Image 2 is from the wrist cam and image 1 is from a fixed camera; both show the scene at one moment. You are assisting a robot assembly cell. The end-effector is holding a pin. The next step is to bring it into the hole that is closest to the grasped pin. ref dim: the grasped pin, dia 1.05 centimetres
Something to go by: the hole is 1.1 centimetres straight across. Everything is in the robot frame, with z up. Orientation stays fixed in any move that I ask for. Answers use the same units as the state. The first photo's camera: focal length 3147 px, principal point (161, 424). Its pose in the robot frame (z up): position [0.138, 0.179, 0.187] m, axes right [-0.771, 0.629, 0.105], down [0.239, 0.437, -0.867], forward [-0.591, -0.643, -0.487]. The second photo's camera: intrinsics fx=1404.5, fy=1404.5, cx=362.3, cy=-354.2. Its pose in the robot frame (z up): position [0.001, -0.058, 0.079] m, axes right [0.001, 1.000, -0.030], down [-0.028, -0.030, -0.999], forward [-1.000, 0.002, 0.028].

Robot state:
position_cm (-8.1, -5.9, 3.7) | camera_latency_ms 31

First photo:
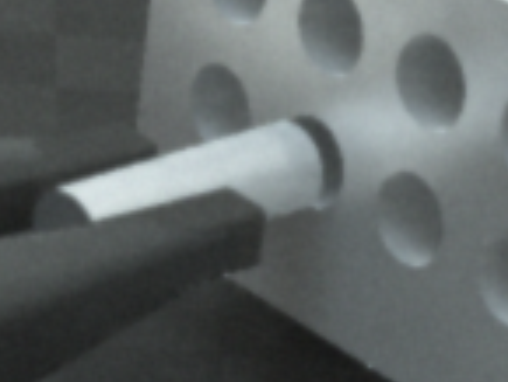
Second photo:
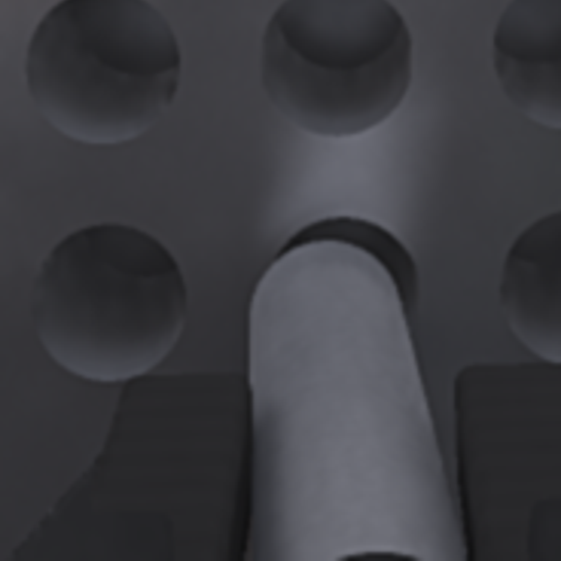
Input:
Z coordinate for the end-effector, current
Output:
3.7 cm
